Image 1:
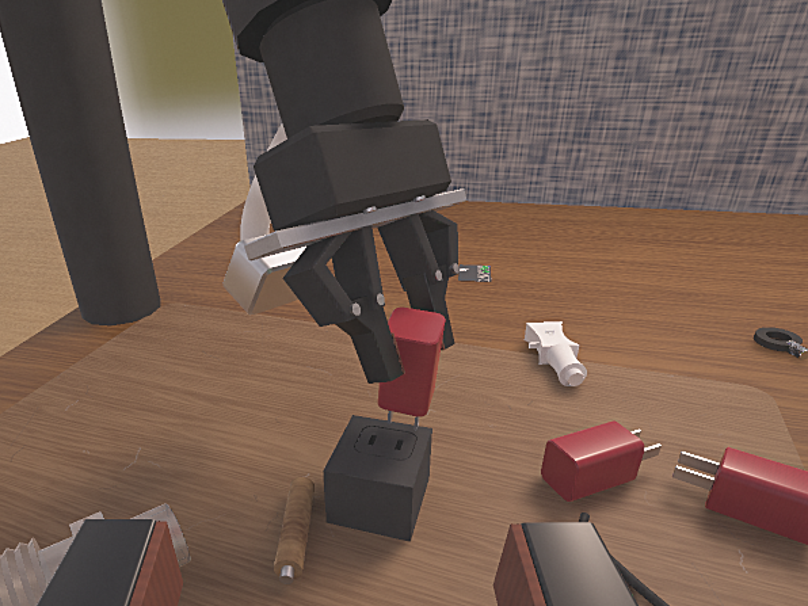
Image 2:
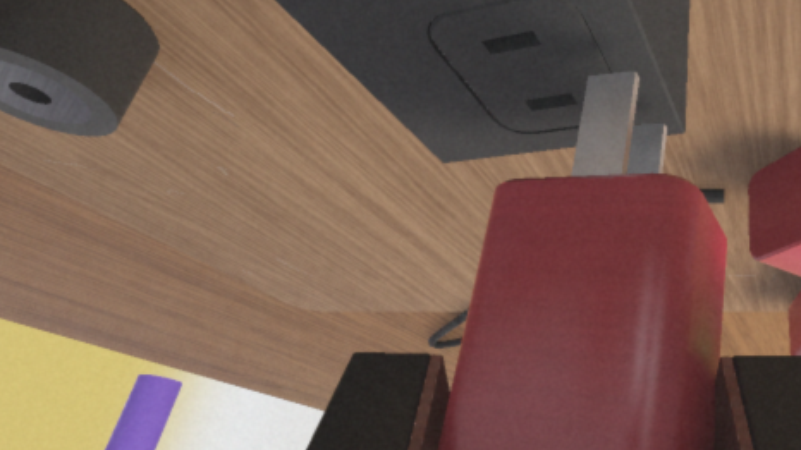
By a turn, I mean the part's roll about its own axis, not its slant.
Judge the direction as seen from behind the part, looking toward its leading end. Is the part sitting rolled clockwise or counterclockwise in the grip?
Counterclockwise
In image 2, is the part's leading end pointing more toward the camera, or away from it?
Away
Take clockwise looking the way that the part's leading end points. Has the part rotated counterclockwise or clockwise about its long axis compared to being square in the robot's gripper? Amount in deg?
Counterclockwise, 23°
